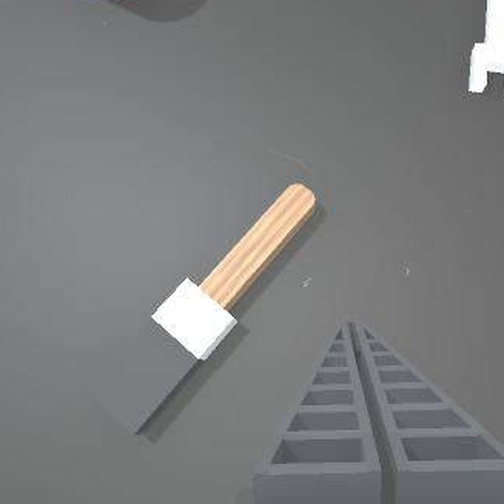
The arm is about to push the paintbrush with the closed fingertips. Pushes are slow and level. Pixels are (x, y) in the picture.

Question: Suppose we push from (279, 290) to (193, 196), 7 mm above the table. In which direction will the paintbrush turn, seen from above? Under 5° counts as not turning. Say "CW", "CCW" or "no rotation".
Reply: CCW
